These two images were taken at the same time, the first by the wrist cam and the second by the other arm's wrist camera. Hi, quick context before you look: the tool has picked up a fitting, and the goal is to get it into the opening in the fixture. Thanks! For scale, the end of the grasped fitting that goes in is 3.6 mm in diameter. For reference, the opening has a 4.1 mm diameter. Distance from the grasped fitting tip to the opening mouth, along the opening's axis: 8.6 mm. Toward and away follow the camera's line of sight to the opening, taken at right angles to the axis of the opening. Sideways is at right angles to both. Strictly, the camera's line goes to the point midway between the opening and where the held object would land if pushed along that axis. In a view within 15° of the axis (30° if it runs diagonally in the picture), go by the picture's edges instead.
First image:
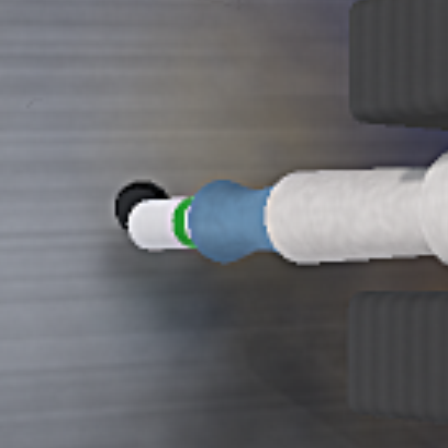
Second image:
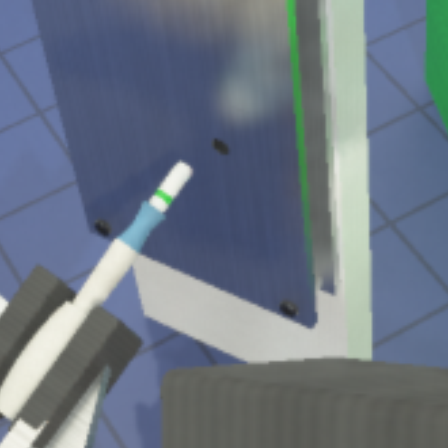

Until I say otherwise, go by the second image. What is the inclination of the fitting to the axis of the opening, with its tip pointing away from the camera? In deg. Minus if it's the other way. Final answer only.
-22
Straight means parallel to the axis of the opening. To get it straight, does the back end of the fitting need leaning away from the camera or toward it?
Toward the camera
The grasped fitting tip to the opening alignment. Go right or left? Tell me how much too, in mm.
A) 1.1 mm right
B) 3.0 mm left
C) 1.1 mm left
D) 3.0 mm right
D
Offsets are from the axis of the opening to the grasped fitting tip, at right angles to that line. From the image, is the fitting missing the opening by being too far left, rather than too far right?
Yes
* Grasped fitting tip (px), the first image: (144, 225)
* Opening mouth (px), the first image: (143, 208)
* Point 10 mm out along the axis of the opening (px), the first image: (163, 184)
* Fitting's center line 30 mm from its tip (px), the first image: (397, 212)
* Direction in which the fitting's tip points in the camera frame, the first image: [-0.67, -0.01, 0.74]
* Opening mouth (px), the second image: (220, 147)
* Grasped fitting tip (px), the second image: (186, 166)
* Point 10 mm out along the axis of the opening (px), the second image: (194, 179)
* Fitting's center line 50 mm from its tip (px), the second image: (41, 367)
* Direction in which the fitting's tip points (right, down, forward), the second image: [0.56, -0.81, 0.18]
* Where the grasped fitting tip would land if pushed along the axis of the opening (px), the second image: (208, 138)
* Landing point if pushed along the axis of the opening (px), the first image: (128, 243)
